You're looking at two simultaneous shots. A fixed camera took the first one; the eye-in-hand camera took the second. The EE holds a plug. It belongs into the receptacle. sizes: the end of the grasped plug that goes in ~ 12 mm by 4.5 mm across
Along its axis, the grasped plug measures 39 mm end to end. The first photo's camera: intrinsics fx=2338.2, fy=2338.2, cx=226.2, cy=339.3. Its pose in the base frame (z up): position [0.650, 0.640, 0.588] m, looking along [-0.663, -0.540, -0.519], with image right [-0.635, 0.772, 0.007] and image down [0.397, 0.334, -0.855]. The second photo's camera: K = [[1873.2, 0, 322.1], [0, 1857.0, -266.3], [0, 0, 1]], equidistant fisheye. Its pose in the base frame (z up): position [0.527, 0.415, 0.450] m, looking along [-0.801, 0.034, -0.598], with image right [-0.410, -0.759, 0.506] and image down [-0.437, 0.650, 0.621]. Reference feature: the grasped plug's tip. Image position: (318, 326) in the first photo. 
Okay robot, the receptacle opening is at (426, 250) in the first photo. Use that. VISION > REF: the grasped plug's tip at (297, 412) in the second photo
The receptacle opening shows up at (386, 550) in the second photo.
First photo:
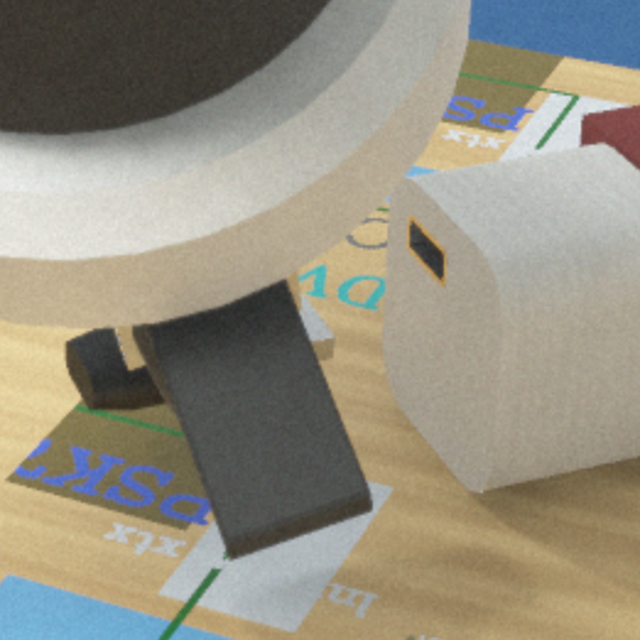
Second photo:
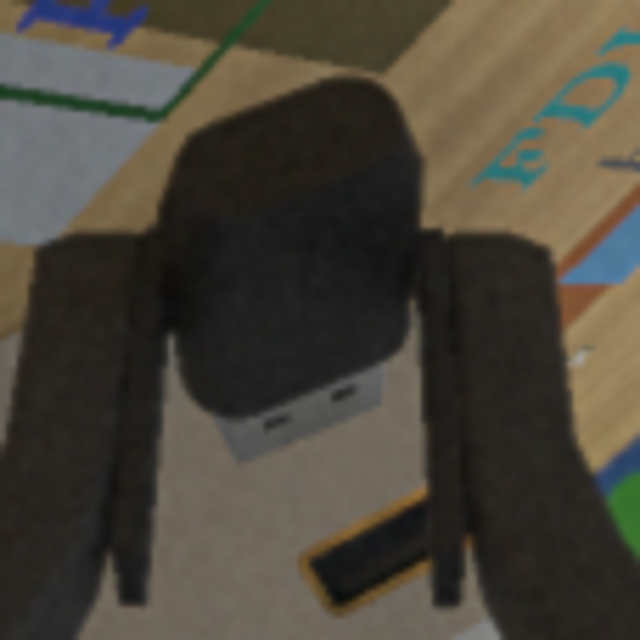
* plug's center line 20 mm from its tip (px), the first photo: (199, 350)
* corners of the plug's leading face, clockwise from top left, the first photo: (304, 293), (335, 335), (333, 359), (302, 316)
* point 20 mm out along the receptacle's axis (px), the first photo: (310, 272)
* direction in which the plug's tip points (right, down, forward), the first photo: [0.93, -0.19, 0.33]
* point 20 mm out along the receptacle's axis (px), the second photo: (399, 462)
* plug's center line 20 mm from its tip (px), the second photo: (294, 295)
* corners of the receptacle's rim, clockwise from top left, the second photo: (305, 560), (434, 491), (467, 538), (336, 609)
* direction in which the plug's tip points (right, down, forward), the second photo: [0.00, 0.69, 0.72]
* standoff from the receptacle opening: 20 mm
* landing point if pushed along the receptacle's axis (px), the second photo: (296, 505)
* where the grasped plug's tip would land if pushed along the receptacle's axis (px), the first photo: (436, 303)
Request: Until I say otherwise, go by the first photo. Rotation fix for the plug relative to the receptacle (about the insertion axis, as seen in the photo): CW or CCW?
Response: CCW
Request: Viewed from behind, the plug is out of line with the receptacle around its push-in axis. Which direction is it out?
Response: Clockwise
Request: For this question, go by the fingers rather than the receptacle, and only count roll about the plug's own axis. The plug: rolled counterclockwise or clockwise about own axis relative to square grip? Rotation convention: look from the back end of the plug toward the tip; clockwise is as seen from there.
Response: counterclockwise
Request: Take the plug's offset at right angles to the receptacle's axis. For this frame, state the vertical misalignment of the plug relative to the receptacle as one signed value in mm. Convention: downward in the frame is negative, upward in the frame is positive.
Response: -9 mm
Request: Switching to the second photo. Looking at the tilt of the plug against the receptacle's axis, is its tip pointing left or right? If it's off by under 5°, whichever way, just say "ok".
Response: ok
